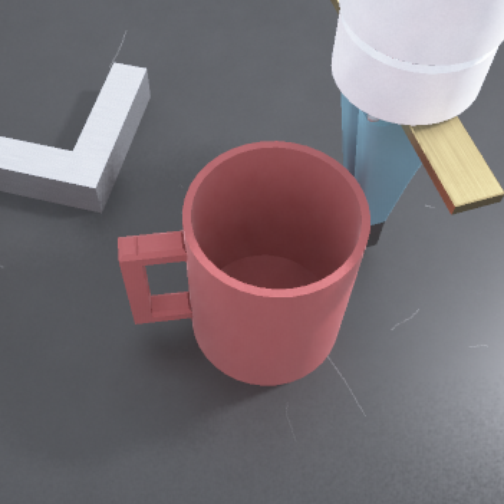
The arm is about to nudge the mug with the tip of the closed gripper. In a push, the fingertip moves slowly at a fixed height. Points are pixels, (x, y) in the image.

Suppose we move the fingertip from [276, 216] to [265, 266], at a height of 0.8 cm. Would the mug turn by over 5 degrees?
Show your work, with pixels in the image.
In the image, it goes mostly down.
The center of mass is at [256, 279]. Projected to the push's height, it's at [253, 310].
The push's line passes through the center of mass.
Pushing down, through the center of mass, slides it with almost no turn.
Answer: No
